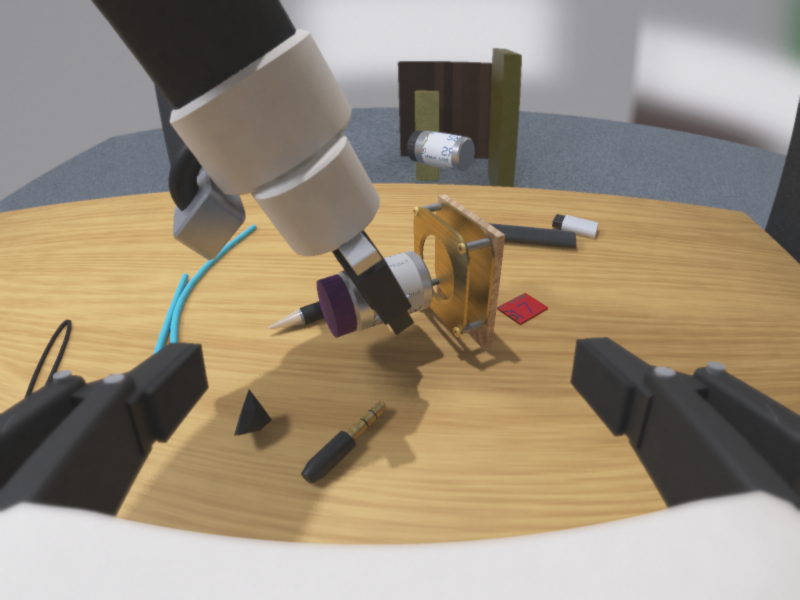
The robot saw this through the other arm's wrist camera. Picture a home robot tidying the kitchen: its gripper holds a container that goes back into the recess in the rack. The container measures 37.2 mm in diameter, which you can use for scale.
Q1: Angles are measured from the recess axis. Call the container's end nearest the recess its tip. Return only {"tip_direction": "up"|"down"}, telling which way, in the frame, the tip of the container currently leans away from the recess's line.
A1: {"tip_direction": "up"}

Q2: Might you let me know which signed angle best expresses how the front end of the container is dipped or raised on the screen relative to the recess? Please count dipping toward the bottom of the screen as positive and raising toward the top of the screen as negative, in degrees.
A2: -2°

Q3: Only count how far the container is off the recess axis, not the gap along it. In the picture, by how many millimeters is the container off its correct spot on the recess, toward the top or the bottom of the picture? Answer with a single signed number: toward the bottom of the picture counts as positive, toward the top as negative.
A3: +3.7 mm

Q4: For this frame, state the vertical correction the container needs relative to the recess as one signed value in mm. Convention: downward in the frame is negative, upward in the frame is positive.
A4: +3.7 mm
